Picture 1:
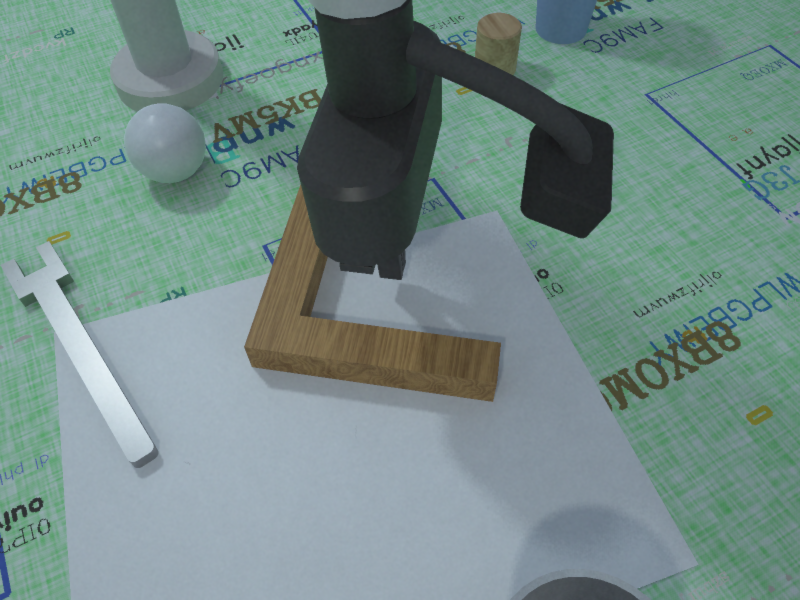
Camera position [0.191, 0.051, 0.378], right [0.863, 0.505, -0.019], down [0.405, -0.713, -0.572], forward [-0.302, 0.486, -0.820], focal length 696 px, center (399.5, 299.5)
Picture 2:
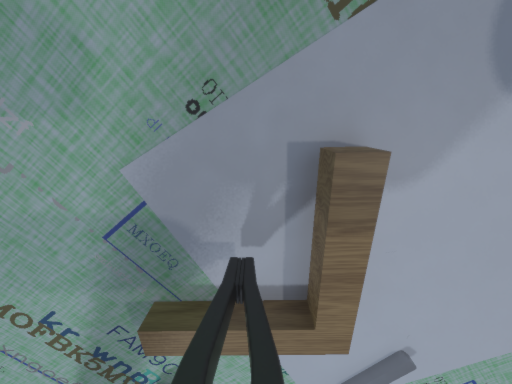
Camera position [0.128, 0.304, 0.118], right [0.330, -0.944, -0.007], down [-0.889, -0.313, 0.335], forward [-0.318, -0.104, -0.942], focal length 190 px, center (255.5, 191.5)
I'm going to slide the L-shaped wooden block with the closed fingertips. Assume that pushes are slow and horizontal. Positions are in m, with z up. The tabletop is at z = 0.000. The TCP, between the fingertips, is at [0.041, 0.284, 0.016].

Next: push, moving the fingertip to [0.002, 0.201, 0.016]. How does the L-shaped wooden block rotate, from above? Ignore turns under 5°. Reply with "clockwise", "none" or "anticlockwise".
none

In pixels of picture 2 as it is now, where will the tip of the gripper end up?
[328, 334]

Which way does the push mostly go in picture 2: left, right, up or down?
right

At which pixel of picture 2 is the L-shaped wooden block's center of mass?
[282, 294]

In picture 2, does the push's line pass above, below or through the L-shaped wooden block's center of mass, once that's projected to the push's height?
Through it
